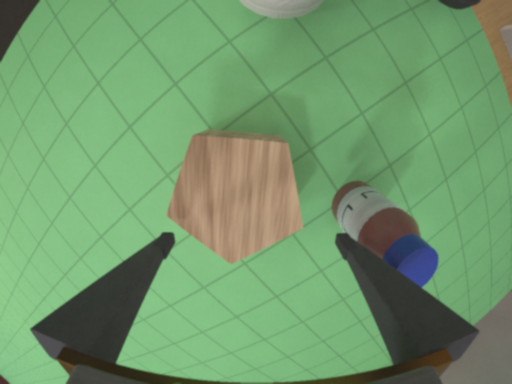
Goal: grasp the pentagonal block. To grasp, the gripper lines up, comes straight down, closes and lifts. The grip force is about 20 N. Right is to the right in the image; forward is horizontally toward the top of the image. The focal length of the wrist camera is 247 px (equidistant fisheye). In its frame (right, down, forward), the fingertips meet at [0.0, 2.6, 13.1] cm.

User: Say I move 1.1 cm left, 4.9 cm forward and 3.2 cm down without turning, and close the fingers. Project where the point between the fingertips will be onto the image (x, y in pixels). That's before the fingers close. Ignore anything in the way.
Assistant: [236, 140]

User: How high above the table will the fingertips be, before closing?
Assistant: 2.4 cm

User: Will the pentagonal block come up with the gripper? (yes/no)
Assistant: yes

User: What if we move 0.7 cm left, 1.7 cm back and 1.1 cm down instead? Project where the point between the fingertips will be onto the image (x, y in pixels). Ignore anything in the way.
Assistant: [244, 255]

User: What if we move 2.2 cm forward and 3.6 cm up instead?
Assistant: [254, 235]

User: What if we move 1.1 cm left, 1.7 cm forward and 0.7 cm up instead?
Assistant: [232, 215]

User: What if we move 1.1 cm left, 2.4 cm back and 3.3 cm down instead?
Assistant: [239, 246]

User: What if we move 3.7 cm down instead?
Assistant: [255, 212]

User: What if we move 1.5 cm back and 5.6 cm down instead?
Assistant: [255, 220]

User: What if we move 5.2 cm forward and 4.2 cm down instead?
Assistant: [255, 133]

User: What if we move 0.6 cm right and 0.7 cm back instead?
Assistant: [265, 250]
